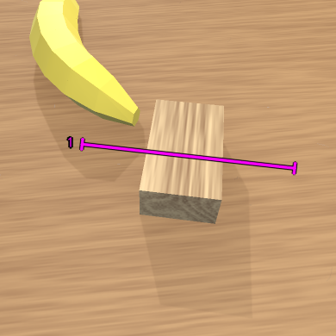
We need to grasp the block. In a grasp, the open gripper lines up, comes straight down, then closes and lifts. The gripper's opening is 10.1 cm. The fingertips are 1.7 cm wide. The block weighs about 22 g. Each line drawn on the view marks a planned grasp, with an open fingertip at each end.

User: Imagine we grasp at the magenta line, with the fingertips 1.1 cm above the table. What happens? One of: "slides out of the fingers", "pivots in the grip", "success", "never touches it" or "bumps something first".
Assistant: success
